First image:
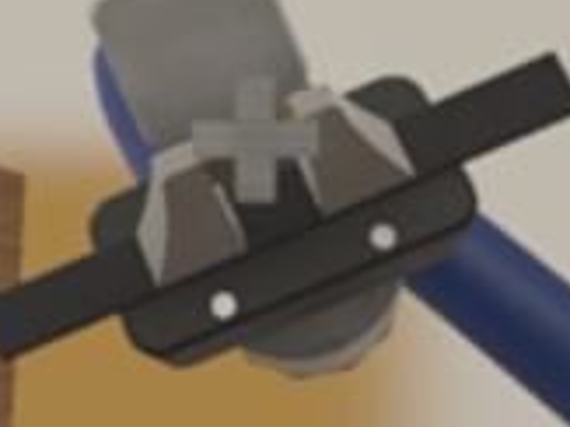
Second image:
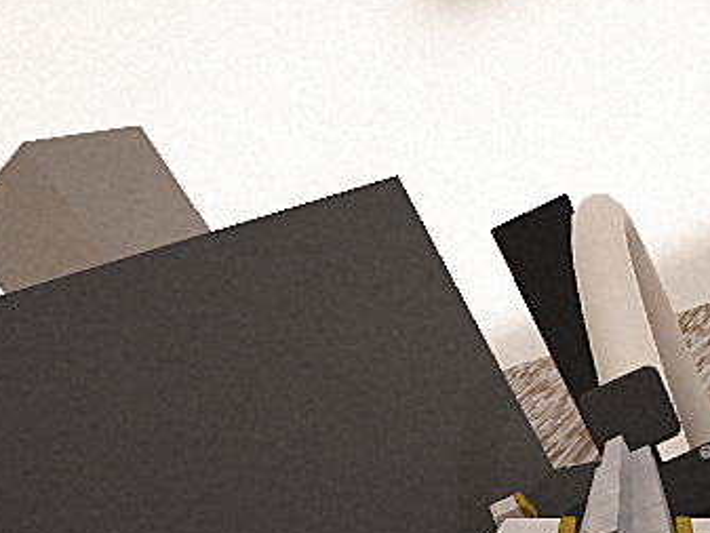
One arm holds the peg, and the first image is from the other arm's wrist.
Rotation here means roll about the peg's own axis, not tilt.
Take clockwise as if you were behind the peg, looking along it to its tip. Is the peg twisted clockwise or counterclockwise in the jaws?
Counterclockwise
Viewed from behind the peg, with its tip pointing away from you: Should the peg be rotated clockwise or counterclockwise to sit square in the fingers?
Clockwise
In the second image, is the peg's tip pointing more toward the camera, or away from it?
Away
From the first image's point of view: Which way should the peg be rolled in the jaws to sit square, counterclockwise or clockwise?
Counterclockwise
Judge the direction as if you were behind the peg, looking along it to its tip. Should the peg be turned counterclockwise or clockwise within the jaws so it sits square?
Clockwise
